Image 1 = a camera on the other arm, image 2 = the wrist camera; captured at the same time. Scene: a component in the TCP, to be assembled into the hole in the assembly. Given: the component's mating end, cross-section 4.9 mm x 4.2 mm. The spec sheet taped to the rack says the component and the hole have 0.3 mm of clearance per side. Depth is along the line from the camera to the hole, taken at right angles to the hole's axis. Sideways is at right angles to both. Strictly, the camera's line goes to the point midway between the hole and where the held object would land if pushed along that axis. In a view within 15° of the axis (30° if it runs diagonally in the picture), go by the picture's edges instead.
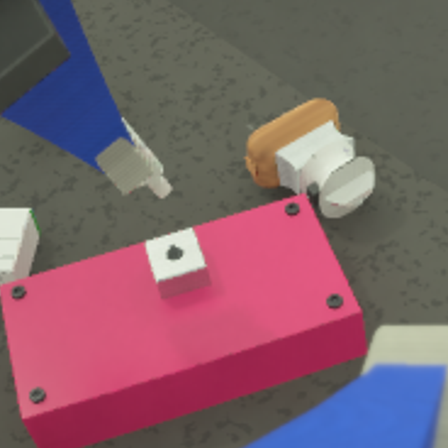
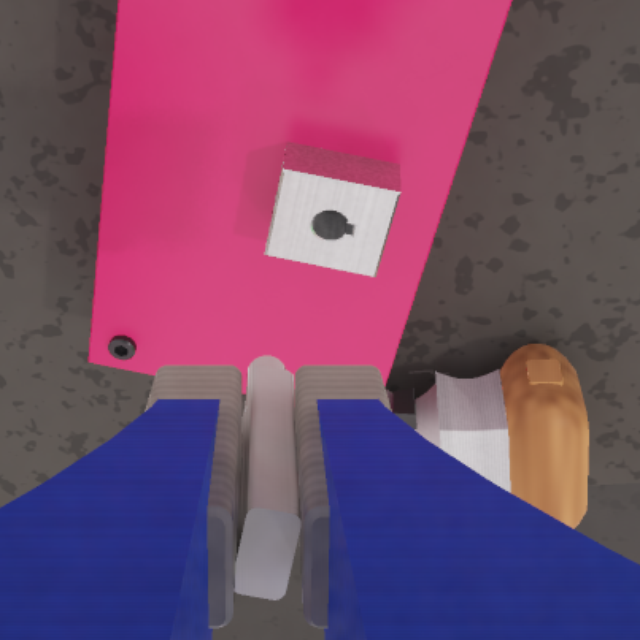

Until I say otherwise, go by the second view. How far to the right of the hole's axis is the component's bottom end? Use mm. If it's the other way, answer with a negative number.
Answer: -5.4

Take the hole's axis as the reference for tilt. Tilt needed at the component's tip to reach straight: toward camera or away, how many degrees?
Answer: Toward, 20°

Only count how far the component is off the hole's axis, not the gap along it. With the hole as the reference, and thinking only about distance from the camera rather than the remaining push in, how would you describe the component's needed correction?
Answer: Closer to the camera

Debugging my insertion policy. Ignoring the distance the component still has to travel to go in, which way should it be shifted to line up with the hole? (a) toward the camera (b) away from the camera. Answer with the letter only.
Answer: a

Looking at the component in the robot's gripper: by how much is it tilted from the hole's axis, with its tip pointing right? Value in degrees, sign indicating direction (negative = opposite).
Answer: -4

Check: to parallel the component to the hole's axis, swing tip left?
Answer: No
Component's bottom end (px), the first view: (164, 191)
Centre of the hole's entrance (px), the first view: (174, 253)
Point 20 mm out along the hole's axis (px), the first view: (159, 200)
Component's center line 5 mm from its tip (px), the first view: (153, 178)
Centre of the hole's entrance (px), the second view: (330, 226)
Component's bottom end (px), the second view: (266, 373)
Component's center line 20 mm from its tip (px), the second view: (266, 470)
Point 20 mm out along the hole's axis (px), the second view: (321, 326)
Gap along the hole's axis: 27.2 mm
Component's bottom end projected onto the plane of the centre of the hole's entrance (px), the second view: (289, 229)
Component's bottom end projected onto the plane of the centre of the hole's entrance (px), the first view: (185, 265)
